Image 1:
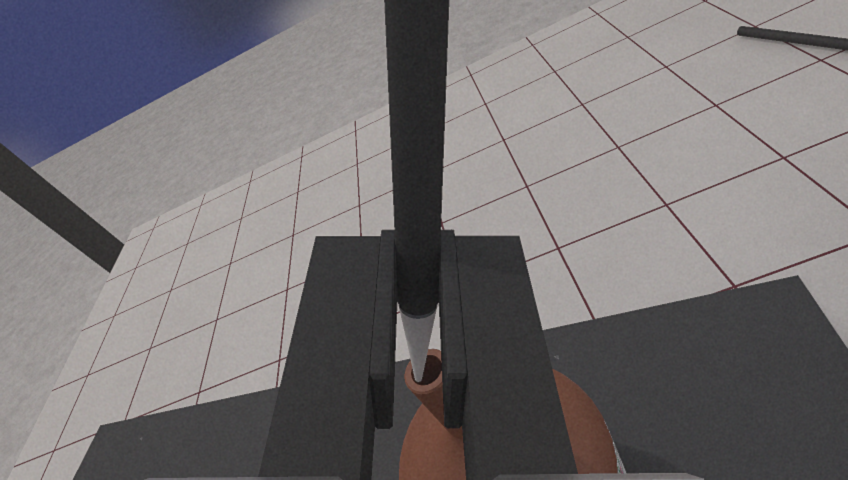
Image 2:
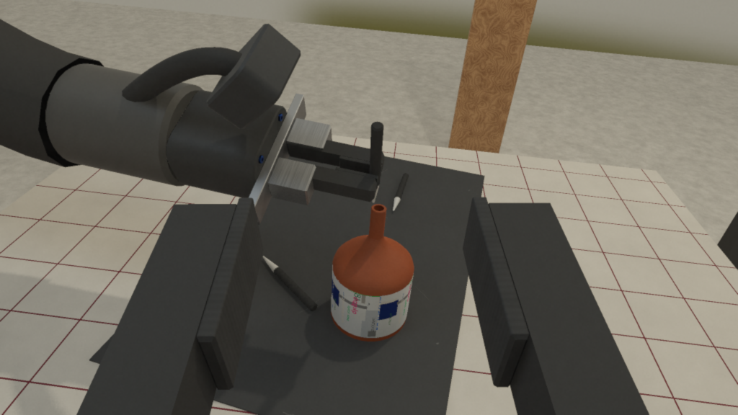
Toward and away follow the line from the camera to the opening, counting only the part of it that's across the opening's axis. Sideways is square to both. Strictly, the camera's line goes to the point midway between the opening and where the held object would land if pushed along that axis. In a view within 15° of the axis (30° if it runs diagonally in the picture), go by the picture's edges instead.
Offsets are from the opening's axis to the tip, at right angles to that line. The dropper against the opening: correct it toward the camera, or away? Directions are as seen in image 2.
toward the camera
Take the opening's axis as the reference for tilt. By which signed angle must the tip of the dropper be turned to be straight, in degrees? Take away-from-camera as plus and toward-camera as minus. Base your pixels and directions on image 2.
-24°
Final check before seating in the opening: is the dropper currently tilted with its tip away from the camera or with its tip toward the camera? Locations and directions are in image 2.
It is tilted with its tip 24° away from the camera.
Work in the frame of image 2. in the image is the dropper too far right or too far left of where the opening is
too far left
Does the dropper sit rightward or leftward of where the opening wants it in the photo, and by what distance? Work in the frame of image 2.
Leftward, 4.1 mm
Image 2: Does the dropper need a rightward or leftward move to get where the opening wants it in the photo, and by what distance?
Rightward, 4.1 mm
